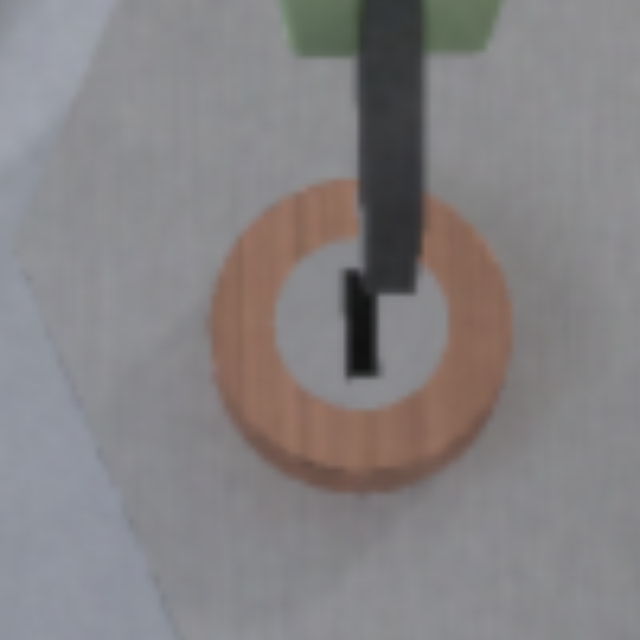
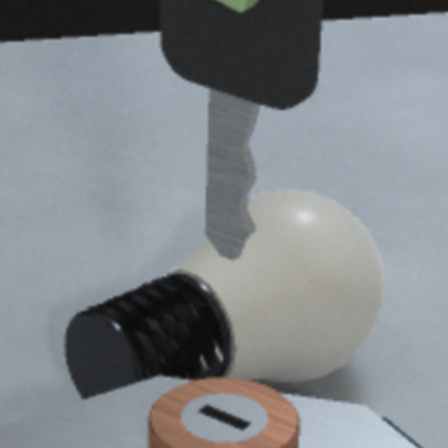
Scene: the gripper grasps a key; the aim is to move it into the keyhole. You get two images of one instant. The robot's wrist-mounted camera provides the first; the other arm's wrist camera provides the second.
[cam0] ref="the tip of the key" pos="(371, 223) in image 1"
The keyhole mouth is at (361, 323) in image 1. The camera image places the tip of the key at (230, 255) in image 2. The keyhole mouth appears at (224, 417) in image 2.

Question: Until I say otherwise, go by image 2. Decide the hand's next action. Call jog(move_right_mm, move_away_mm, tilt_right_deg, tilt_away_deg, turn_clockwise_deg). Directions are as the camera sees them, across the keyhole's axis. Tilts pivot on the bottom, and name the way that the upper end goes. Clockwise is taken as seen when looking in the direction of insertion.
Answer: jog(0.0, 0.3, 0, 0, 0)
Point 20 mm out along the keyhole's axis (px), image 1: (365, 265)
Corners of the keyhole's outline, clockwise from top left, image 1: (342, 268), (376, 267), (379, 378), (345, 379)
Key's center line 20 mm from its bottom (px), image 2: (234, 146)
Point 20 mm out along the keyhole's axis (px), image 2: (228, 318)
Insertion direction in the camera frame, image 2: [-0.06, 0.88, 0.48]
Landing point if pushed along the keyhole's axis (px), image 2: (224, 418)
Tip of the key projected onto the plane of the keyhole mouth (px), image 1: (364, 320)
